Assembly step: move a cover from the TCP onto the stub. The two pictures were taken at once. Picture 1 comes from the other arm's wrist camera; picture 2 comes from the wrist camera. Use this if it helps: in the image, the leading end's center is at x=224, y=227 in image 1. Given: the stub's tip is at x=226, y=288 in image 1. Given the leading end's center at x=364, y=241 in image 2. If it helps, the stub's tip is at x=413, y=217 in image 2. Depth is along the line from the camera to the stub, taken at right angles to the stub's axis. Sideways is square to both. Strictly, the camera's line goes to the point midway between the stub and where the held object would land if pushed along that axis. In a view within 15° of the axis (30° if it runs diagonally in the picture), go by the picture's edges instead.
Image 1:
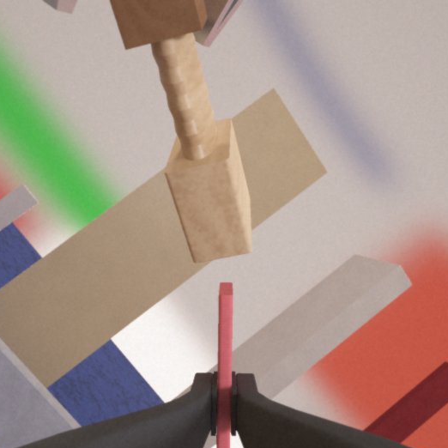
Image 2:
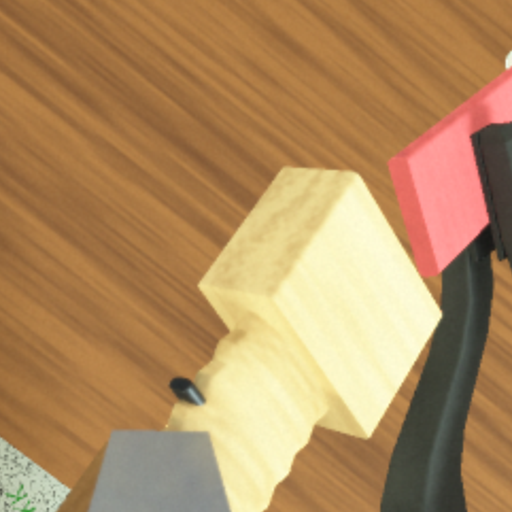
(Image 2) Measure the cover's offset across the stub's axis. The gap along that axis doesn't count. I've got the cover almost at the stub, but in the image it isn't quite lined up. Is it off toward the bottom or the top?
top
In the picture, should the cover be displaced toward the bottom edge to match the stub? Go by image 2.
Yes
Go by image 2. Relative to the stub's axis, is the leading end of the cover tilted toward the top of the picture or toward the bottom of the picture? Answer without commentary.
Up
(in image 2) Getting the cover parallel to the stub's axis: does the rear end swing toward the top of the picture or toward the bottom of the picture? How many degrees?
13° up
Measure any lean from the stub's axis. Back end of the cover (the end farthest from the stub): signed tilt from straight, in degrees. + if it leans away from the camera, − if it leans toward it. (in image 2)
26°
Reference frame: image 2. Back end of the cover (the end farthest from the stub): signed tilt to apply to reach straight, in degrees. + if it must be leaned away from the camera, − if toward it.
-26°
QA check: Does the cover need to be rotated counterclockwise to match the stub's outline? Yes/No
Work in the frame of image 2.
Yes
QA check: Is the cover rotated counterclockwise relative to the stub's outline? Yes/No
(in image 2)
No
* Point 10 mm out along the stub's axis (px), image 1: x=226, y=245
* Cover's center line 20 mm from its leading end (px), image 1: x=202, y=147
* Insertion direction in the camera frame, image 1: [-0.02, 0.99, 0.11]
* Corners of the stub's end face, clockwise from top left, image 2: x=386, y=159, x=406, y=156, x=440, y=275, x=420, y=277
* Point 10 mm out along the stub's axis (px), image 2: x=384, y=243
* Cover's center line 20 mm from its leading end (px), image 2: x=288, y=355
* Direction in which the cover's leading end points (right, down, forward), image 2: [0.57, -0.70, 0.43]
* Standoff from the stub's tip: 14.1 mm
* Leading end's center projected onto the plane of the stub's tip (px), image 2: x=405, y=205
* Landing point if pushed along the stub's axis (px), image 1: x=223, y=286
